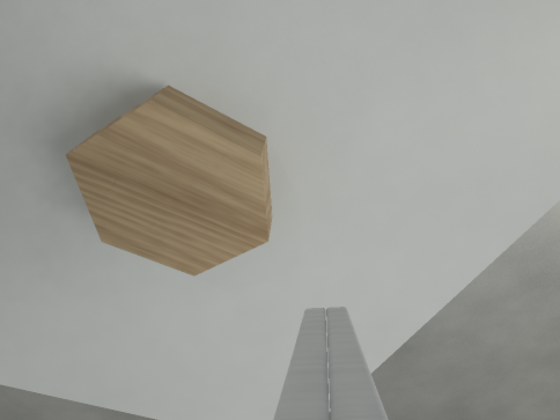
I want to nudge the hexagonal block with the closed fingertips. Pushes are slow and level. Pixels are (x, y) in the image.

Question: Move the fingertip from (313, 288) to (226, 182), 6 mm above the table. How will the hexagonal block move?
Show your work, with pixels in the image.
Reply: In the image, it goes mostly up.
The center of mass is at (182, 190).
The push's line passes right of the center of mass.
Pushing up, right of the center of mass, turns it counterclockwise.
Answer: It slides, and turns counterclockwise by about 25° (seen from above).
